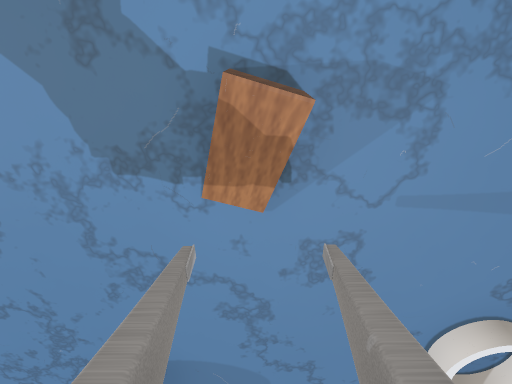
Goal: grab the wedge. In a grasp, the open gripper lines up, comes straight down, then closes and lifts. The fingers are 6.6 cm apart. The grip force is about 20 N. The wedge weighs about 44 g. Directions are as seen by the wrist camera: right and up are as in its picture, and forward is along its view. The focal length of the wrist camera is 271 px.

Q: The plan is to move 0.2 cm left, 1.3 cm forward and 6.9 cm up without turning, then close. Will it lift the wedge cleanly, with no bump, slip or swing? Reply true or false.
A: true

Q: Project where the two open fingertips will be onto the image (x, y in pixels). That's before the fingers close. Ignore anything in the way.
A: (196, 123) and (313, 121)
